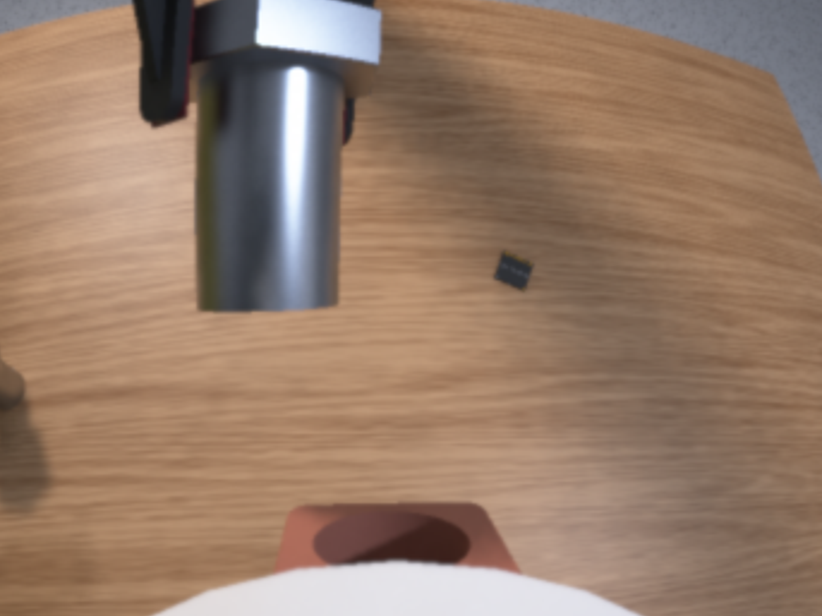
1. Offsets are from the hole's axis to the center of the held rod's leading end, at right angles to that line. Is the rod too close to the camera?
No.
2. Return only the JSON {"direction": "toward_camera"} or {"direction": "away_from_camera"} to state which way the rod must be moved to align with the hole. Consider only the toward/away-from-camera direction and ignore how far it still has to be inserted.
{"direction": "toward_camera"}
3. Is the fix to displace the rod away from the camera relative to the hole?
No
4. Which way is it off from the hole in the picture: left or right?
Left
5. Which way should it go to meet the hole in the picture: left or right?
Right
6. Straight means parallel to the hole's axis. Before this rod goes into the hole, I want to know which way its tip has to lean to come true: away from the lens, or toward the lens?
Toward the lens
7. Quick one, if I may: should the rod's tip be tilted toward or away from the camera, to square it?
Toward
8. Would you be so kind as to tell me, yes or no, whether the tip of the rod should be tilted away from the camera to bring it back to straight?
No
